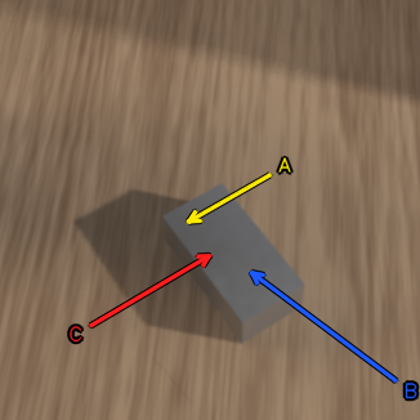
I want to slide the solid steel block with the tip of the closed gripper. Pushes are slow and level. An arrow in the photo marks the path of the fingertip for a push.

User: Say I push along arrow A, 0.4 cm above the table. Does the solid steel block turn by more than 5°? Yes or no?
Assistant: Yes
